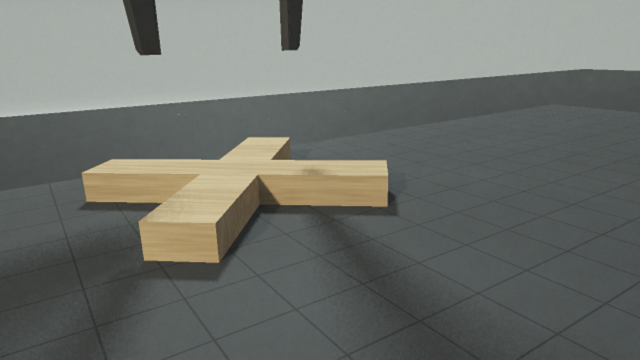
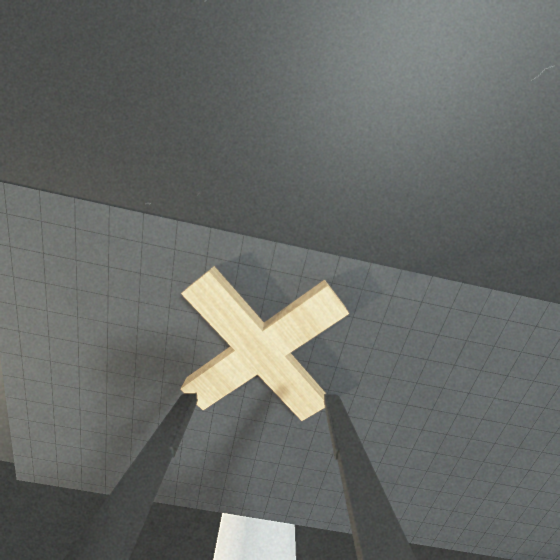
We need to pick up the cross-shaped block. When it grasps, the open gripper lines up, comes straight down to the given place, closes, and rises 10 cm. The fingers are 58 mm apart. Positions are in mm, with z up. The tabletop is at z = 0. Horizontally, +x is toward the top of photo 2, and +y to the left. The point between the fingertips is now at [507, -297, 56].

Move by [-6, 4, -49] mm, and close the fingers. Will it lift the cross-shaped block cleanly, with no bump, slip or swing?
Yes.

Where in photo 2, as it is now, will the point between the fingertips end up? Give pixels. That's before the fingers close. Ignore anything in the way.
[261, 348]

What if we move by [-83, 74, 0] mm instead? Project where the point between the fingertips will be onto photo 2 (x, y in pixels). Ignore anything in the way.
[132, 516]

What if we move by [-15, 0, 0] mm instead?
[260, 422]

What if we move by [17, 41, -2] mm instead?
[169, 362]

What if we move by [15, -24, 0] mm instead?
[314, 370]

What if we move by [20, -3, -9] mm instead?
[266, 348]

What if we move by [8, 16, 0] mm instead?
[223, 382]

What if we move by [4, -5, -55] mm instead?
[275, 330]

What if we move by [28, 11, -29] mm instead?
[242, 314]
